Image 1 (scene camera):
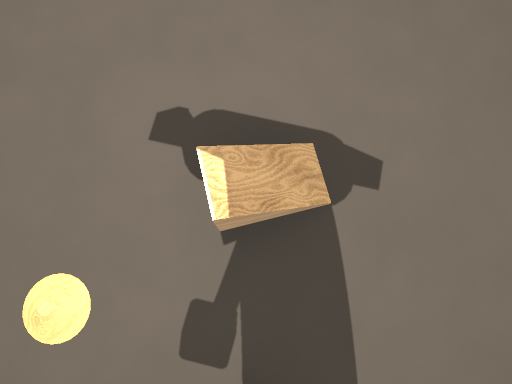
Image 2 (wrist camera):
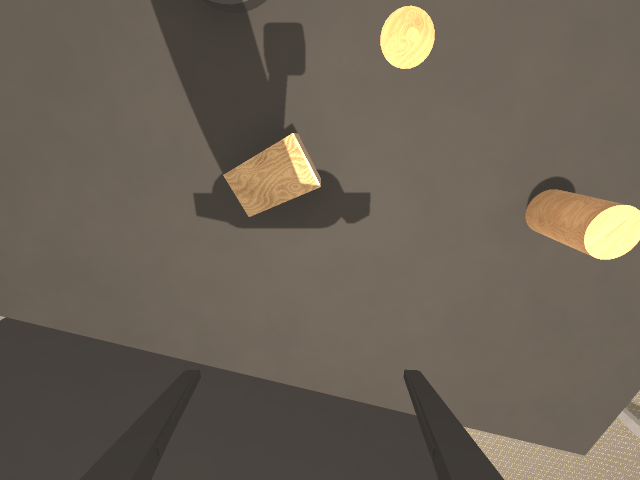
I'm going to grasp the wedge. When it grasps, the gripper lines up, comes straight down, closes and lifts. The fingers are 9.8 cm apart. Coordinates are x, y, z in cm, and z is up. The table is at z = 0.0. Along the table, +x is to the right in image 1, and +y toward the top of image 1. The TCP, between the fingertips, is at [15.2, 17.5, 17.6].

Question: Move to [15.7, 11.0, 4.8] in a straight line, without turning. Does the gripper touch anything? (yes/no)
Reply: no
